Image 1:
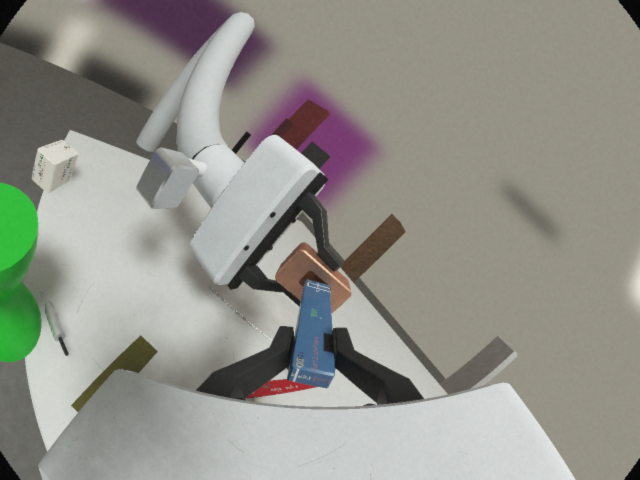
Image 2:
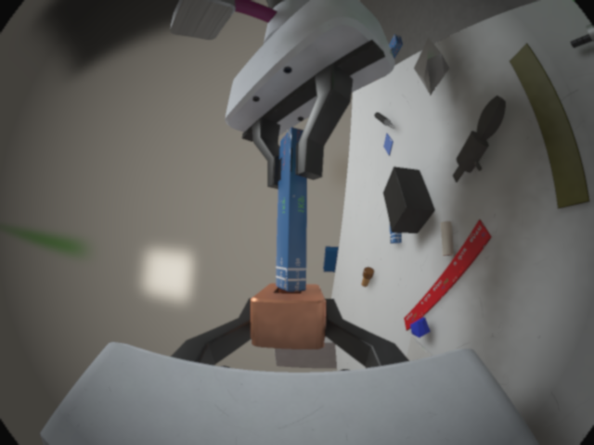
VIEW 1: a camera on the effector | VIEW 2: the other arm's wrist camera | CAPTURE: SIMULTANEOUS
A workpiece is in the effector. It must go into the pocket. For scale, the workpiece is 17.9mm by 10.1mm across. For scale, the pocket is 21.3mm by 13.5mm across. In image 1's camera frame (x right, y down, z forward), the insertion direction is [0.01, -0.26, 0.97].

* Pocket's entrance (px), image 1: (314, 285)
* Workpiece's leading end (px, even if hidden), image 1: (316, 287)
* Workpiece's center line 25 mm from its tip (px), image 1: (315, 304)
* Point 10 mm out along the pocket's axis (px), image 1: (314, 291)
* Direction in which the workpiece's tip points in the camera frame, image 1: [0.00, -0.26, 0.97]
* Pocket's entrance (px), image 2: (288, 290)
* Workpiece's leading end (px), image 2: (290, 289)
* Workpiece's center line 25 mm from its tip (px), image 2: (290, 241)
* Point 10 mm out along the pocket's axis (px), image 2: (288, 270)
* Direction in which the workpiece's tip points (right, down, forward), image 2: [-0.01, 0.99, -0.13]
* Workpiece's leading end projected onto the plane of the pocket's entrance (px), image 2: (290, 289)
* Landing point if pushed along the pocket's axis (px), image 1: (316, 287)

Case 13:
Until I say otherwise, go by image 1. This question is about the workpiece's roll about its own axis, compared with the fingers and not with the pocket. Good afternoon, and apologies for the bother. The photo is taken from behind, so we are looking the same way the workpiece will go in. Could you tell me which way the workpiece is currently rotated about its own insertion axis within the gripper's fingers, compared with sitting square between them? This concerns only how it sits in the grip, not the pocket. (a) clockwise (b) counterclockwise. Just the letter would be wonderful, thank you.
a

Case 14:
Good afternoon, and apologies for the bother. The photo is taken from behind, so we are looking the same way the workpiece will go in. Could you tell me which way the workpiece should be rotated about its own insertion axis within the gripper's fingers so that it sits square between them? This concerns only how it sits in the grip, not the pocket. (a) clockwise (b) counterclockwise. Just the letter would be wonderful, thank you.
b

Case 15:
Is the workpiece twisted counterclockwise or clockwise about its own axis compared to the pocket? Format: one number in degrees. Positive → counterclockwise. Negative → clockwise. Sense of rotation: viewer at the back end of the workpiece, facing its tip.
26

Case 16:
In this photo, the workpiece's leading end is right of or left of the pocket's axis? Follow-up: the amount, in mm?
1.1 mm right

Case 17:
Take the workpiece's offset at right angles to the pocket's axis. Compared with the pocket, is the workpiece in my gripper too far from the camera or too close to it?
It's too far from the camera.

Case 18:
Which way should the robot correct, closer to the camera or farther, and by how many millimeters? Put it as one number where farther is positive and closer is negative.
-1.8 mm
